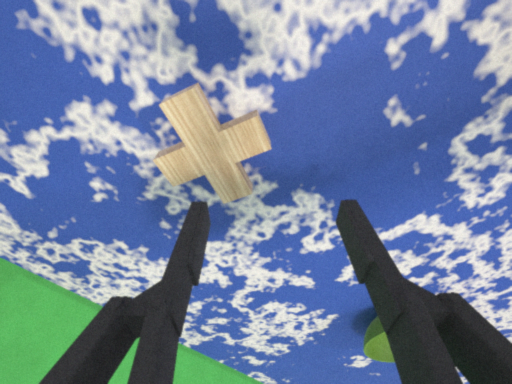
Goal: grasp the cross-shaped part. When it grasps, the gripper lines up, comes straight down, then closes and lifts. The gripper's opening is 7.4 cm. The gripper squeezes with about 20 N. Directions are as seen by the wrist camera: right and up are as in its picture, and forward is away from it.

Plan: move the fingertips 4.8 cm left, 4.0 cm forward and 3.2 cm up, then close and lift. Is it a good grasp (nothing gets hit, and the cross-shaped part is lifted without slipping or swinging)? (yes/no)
yes

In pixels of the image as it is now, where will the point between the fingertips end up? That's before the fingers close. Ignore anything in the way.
[205, 164]

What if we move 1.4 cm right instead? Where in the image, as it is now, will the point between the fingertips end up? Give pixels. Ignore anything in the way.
[297, 212]

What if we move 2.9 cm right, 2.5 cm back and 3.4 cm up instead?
[338, 143]

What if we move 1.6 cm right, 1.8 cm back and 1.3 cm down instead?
[308, 240]

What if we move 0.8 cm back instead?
[274, 213]
